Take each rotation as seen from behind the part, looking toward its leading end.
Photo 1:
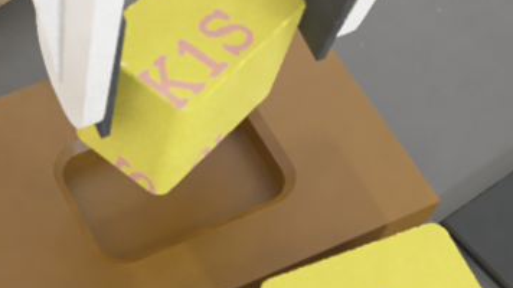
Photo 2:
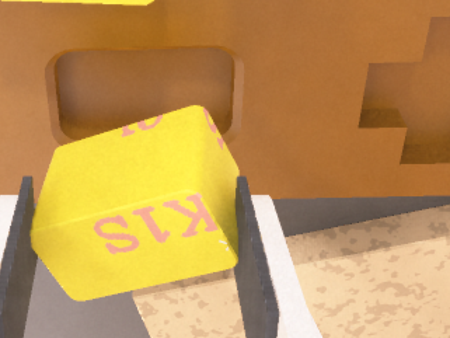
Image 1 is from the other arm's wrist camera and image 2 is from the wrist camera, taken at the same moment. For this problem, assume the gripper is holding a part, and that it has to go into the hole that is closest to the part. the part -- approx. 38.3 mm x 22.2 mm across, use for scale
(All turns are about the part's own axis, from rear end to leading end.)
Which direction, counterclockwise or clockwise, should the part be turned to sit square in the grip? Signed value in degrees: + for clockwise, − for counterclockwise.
27
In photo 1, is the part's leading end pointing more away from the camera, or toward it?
Away
